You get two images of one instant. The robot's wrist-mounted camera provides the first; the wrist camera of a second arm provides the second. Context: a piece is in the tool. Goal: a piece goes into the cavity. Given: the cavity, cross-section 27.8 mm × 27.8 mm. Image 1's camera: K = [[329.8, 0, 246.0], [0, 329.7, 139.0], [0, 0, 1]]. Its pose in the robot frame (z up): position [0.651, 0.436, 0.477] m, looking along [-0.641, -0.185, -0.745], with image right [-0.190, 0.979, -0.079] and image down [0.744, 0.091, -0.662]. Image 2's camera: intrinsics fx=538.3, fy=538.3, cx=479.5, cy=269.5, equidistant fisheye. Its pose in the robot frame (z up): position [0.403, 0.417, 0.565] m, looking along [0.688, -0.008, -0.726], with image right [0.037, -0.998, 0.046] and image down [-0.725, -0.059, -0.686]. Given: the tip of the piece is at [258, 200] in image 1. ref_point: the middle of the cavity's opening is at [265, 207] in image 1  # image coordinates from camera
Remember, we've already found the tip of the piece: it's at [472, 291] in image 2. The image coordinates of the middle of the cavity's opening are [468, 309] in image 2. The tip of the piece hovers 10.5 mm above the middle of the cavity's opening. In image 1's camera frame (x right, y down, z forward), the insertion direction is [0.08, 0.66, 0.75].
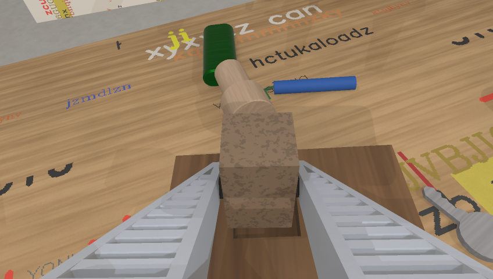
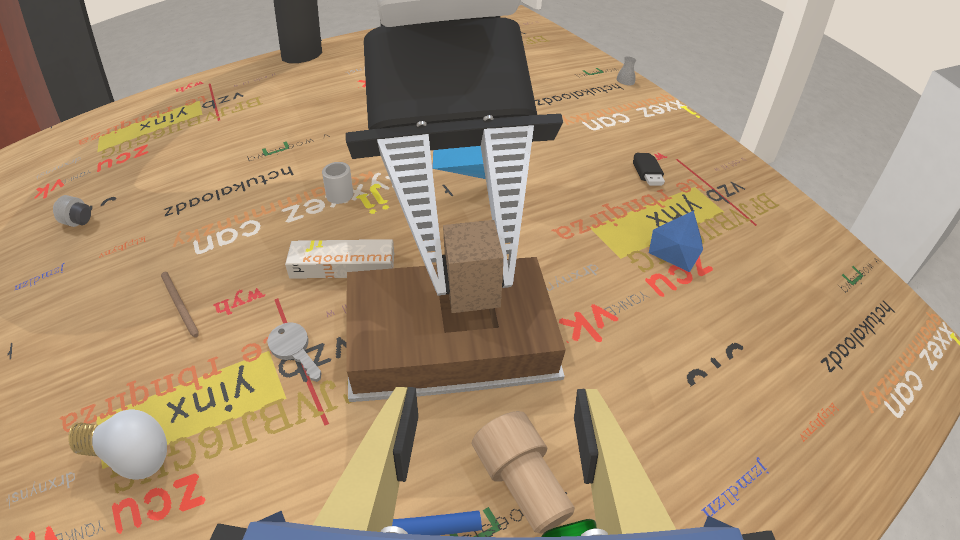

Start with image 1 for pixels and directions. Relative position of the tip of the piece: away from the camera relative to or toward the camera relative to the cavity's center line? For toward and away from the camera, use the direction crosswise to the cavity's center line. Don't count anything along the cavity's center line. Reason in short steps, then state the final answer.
Image 1: leading end at [258, 200], cavity at [265, 207]
Image 2: leading end at [472, 291], cavity at [468, 309]
Let g be the gap along the axis, d the offset away from image 1's camera, and s the offset to the right in image 1
s ≈ -2.6 mm
In image 1 it looks 2.8 mm out along the axis: 0.5 g + 0.87 d + 0.02 s = 2.8
In image 2 it looks 9.2 mm out along the axis: 0.63 g - 0.76 d - 0.17 s = 9.2
Solving: g = 10.5 mm, d = -2.8 mm
Final answer: toward

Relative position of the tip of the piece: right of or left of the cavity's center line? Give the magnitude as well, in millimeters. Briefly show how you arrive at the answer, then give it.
Leading end at [258, 200], cavity at [265, 207]
Gap along the axis ≈ 10.5 mm
Pushed straight in, it lands at [260, 213]
Its miss has a component of 6.1 px left
Scale that way ≈ 2.3 px/mm
Offset = 6.1 / 2.3 = 2.7 mm
Final answer: left, 2.7 mm

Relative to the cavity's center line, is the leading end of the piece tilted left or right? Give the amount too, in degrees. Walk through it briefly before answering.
Leading end at [258, 200]
30 mm back along its center line: [258, 151]
If it were straight, that would be at [254, 154]
The difference has a component of 4.3 px right
At about 2.92 px/mm, that's 4.3 / 2.92 = 1.5 mm
Its upper end leans asin(1.5 / 30) = 3° that way, so its leading end points left
Final answer: left, 3°

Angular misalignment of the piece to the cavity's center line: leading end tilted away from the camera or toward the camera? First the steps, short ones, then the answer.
Leading end at [258, 200]
30 mm back along its center line: [258, 151]
If it were straight, that would be at [254, 154]
The difference has a component of 2.8 px away from the camera
At about 2.26 px/mm, that's 2.8 / 2.26 = 1.2 mm
Its upper end leans asin(1.2 / 30) = 2° that way, so its leading end points toward the camera
Final answer: toward

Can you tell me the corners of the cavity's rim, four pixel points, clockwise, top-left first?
[234, 182], [294, 179], [301, 236], [233, 238]

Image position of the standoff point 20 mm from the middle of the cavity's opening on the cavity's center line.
[263, 181]

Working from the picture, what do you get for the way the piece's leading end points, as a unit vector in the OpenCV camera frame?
[0.03, 0.70, 0.72]

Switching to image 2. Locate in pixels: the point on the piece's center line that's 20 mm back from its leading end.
[472, 265]

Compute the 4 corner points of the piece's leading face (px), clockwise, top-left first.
[446, 275], [492, 270], [500, 307], [451, 313]

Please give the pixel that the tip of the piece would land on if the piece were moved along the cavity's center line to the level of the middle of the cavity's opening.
[472, 304]

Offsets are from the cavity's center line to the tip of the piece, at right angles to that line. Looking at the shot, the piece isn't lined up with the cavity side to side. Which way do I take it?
Left

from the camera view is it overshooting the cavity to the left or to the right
to the right
